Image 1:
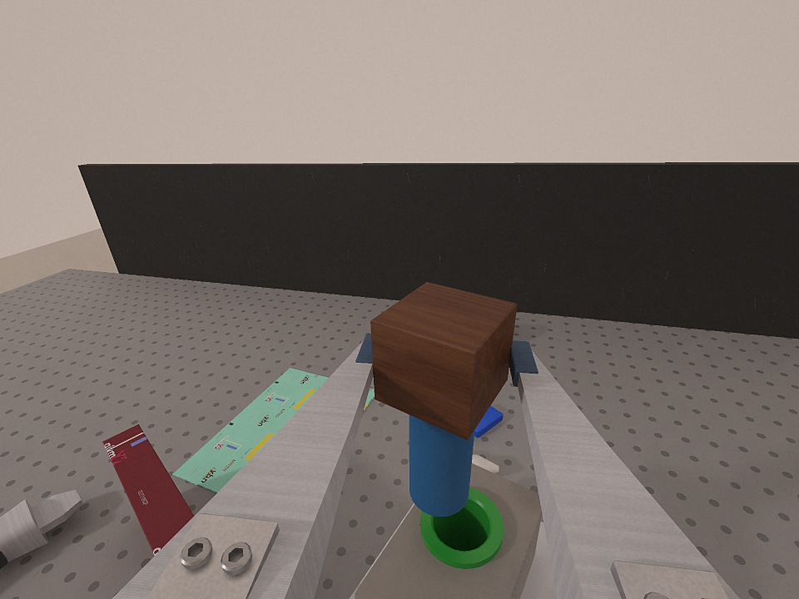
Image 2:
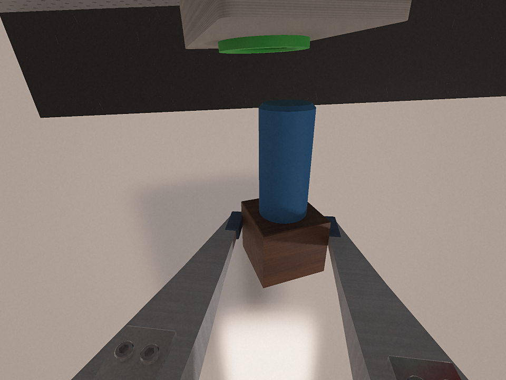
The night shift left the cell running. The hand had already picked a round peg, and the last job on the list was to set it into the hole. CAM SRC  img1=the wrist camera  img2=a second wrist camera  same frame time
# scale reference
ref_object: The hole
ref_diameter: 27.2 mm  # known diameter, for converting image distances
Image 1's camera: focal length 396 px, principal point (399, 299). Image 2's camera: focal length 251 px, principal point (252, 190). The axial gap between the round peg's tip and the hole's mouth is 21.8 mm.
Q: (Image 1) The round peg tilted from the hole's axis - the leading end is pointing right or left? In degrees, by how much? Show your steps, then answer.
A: Leading end at (438, 492)
50 mm back along its center line: (442, 406)
If it were straight, that would be at (439, 406)
The difference has a component of 3.2 px right
At about 2.53 px/mm, that's 3.2 / 2.53 = 1.3 mm
Its tail end leans asin(1.3 / 50) = 1° that way, so its leading end points left
=> left, 1 degree

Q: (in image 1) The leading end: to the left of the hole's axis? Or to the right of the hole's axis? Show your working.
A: Leading end at (438, 492), hole at (461, 521)
Gap along the axis ≈ 21.8 mm
Pushed straight in, it lands at (438, 523)
Its miss has a component of 22.5 px left
Scale that way ≈ 2.12 px/mm
Offset = 22.5 / 2.12 = 10.6 mm
=> left

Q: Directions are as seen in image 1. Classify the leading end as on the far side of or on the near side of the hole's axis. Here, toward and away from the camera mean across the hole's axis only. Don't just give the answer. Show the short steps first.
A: Image 1: leading end at (438, 492), hole at (461, 521)
Image 2: leading end at (287, 102), hole at (263, 50)
Let g be the gap along the axis, d the offset away from image 1's camera, and s the offset to the right in image 1
s ≈ -10.6 mm
In image 1 it looks 10.2 mm out along the axis: 0.57 g + 0.82 d + 0.03 s = 10.2
In image 2 it looks 21.6 mm out along the axis: 1.0 g + 0.05 d = 21.6
Solving: g = 21.7 mm, d = -2.3 mm
=> near side
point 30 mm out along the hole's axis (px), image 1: (463, 477)
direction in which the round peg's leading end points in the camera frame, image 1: [0.02, 0.90, 0.44]
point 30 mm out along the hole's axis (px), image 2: (265, 120)
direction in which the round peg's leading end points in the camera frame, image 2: [-0.02, -0.90, -0.44]
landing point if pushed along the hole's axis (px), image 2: (288, 48)

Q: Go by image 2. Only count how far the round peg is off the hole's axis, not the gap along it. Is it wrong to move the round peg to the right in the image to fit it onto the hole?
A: Yes

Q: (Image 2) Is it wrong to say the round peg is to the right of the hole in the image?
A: No

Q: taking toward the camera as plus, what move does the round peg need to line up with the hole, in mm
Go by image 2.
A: -2.7 mm

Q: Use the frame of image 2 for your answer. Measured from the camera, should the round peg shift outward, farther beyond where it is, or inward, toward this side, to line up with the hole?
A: Outward
